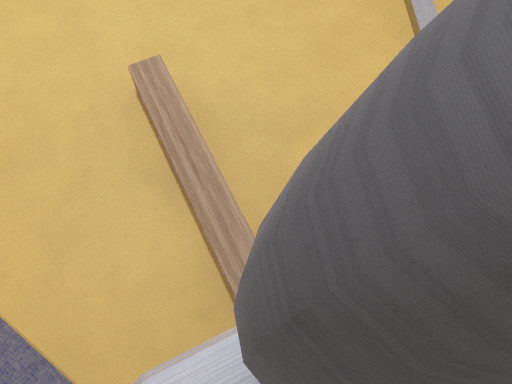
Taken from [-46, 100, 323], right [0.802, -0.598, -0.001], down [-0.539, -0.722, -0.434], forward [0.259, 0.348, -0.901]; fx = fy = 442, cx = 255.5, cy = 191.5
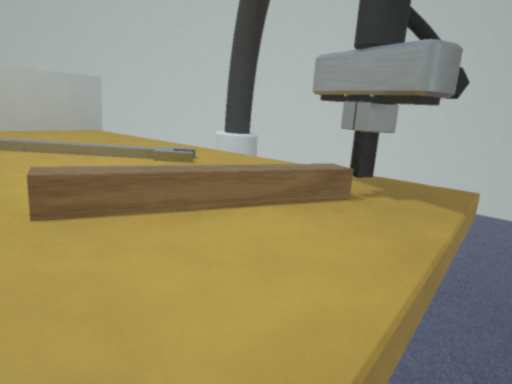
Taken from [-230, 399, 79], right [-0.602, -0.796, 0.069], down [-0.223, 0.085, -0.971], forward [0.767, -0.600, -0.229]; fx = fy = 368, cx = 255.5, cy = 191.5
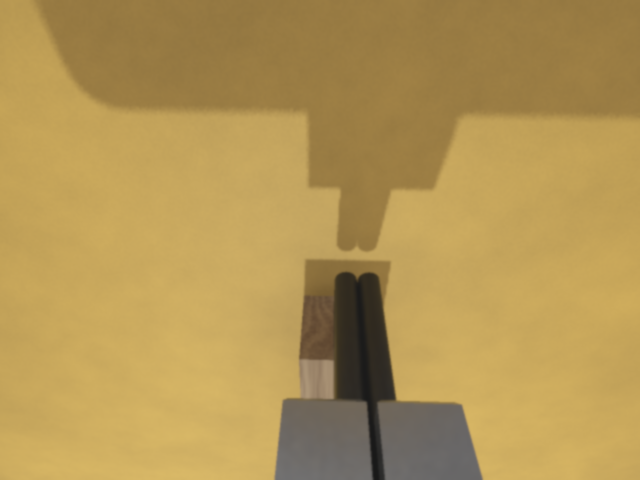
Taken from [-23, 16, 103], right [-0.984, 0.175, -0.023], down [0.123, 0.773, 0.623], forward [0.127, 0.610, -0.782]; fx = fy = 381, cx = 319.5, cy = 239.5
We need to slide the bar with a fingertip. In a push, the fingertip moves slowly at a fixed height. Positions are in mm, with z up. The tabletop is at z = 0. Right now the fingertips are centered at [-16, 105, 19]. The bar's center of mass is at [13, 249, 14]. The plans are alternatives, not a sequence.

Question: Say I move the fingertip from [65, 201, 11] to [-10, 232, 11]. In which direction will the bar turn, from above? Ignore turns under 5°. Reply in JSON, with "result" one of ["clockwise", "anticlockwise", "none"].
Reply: {"result": "clockwise"}

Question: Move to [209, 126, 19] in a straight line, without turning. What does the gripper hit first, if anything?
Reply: Nothing

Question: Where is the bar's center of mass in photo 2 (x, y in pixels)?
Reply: [215, 185]

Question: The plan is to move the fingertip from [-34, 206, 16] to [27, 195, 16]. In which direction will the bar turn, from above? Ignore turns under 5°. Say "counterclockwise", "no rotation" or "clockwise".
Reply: counterclockwise

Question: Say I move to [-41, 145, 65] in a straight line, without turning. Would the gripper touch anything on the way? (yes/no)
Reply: no

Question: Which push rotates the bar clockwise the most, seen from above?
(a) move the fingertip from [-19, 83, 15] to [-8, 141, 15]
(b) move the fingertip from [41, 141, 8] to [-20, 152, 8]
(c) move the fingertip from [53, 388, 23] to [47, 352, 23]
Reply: (b)
